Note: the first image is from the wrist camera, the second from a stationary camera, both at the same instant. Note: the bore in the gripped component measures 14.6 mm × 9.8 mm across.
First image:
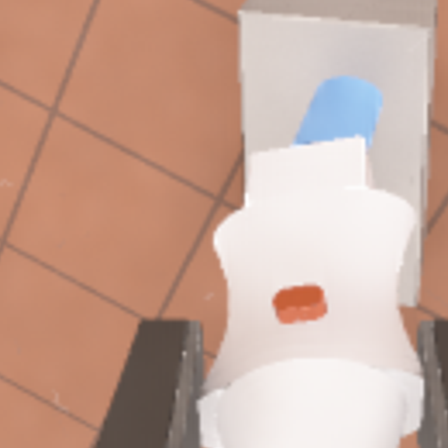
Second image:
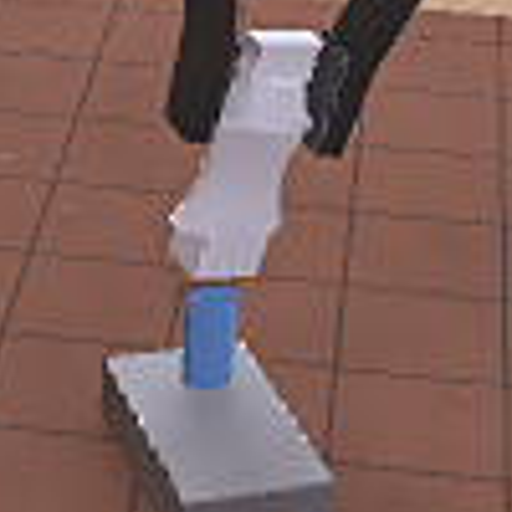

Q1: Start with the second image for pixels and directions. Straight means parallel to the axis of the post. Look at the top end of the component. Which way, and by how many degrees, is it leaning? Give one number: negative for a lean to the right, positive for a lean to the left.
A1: -12°
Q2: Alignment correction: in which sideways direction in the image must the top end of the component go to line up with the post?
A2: Left
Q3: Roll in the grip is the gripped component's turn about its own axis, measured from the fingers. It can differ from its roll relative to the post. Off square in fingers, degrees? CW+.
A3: -12°
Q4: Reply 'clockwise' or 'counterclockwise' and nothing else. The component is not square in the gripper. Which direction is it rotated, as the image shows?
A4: counterclockwise
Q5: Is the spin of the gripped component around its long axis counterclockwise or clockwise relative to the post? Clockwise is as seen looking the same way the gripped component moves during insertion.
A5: counterclockwise
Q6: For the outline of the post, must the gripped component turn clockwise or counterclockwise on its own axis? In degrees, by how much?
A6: 11 deg clockwise
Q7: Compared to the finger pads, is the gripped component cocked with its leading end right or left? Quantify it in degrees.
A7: 1 deg right
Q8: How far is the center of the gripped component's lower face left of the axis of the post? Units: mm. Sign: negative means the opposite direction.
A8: 0.9
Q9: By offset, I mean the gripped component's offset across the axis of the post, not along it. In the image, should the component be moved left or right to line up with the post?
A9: Right
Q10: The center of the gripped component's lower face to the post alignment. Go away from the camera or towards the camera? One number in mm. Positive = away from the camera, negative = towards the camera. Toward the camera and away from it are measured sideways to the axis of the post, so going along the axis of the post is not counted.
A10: -2.3
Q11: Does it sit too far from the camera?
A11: Yes.
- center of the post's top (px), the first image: (324, 163)
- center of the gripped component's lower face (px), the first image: (314, 178)
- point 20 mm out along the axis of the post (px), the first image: (300, 230)
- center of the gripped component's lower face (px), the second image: (211, 262)
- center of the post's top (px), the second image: (213, 296)
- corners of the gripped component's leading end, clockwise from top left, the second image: (166, 248), (229, 245), (257, 276), (193, 280)
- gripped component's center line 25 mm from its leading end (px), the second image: (238, 181)
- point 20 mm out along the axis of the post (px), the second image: (217, 229)
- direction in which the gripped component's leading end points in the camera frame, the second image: [-0.25, 0.82, 0.52]
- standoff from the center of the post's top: 8.7 mm
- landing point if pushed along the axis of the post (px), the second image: (209, 291)
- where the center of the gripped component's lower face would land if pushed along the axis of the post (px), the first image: (324, 151)
